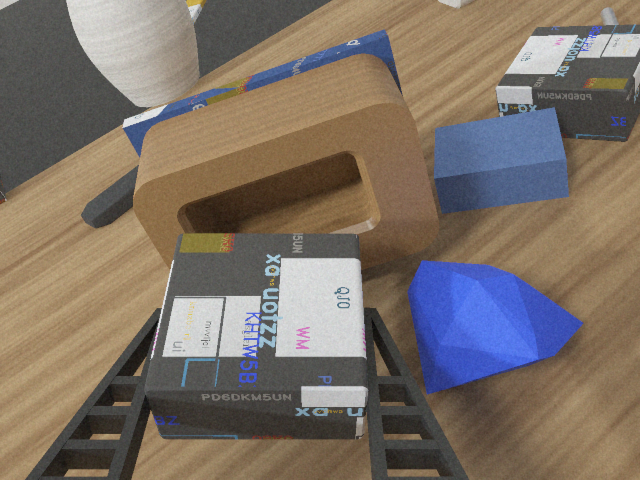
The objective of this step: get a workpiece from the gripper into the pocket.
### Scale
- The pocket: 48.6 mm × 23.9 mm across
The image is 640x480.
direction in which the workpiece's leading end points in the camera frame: [0.00, -0.71, 0.71]
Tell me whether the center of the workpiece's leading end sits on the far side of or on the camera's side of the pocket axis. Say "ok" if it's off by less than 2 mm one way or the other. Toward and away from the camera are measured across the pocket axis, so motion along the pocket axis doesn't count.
far side
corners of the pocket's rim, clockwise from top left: [181, 211], [354, 154], [375, 222], [216, 273]
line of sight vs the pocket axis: 36°
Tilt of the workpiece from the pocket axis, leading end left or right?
right
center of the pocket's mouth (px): [281, 217]
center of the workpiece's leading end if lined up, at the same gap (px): [285, 245]
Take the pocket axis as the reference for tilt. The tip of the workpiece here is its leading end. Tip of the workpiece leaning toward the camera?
Yes
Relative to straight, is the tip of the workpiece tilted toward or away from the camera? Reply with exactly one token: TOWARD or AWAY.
TOWARD
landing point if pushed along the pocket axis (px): [267, 232]
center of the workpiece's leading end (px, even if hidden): [270, 260]
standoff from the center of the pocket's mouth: 13 mm
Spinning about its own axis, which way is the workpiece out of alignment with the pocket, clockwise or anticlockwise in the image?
It's out clockwise.
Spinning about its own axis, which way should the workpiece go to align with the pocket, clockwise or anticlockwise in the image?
It should go anticlockwise.
